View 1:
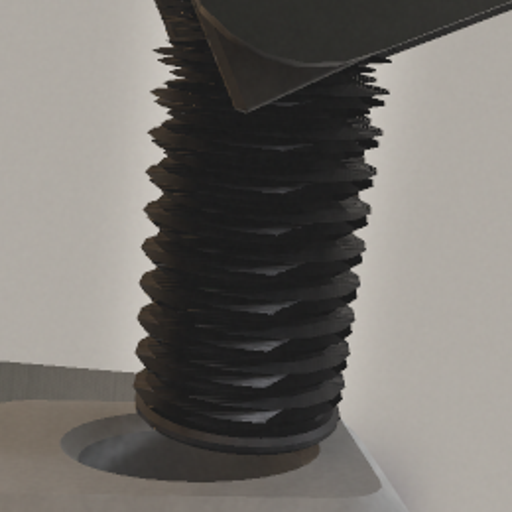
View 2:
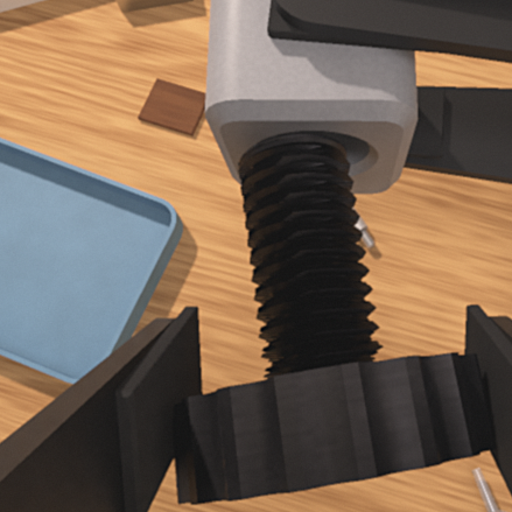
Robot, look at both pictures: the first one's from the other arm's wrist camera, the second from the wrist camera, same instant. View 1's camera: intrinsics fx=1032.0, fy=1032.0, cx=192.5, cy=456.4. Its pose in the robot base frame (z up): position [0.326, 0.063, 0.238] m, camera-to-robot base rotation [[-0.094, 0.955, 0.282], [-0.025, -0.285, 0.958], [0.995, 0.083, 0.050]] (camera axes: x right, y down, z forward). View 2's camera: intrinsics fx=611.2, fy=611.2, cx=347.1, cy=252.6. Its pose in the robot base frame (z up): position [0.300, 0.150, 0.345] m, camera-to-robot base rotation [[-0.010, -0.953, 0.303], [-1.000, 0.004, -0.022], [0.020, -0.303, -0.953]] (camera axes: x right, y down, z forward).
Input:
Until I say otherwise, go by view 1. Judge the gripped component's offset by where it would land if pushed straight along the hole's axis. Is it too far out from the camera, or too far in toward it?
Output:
Too far out from the camera, 3.9 mm.
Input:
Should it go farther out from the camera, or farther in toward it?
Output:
Farther in toward the camera, 3.9 mm.
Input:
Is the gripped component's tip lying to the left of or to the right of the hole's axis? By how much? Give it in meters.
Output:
right, 0.0041 m
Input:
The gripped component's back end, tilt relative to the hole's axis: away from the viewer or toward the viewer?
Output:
toward
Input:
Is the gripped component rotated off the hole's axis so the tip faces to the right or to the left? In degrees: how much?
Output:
left, 3°
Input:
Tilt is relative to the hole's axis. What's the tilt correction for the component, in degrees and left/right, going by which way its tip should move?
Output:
3° right
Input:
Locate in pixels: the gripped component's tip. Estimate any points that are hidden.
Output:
(235, 414)
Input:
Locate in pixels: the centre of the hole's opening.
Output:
(190, 442)
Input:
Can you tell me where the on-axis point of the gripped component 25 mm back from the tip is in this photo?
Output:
(264, 141)
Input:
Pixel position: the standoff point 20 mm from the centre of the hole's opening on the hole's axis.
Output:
(195, 218)
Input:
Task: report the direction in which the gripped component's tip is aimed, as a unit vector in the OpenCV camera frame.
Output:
[-0.08, 0.90, 0.43]
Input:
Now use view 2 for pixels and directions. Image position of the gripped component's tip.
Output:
(292, 158)
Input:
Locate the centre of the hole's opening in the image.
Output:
(314, 158)
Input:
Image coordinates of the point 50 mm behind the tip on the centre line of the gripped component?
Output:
(337, 451)
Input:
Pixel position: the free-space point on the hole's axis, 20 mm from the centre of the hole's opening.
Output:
(313, 263)
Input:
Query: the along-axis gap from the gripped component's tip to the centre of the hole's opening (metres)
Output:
0.0018 m
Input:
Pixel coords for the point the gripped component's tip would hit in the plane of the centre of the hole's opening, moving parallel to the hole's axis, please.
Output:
(292, 148)
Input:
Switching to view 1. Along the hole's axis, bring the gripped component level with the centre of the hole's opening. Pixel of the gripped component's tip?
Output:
(234, 432)
